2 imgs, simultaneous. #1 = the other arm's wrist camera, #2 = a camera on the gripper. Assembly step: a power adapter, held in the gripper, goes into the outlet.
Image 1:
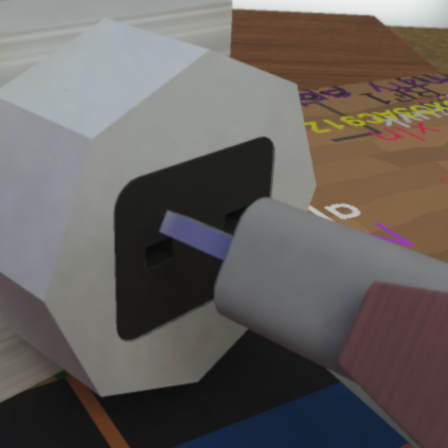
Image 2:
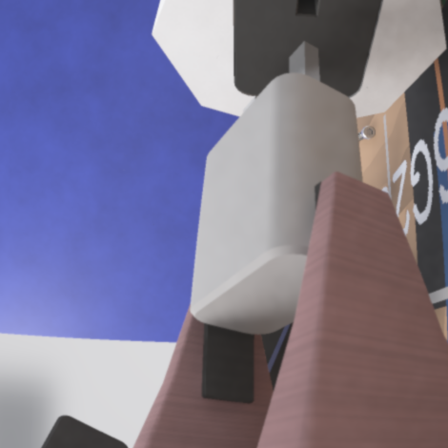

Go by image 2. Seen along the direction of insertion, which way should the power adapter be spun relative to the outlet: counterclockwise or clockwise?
It should be spun counterclockwise.
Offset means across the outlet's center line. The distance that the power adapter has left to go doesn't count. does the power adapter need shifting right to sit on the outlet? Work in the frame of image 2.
yes
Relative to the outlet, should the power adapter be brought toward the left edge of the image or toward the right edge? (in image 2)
It should be brought toward the right edge.
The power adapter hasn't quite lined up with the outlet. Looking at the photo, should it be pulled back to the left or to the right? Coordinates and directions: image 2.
It should be pulled back to the right.
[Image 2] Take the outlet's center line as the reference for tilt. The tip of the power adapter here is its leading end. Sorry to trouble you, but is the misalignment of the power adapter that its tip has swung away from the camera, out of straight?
Yes
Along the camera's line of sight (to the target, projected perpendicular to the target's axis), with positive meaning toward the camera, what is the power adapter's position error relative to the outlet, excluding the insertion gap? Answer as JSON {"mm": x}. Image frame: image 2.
{"mm": -6.1}
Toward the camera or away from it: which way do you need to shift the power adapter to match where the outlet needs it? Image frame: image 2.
Toward
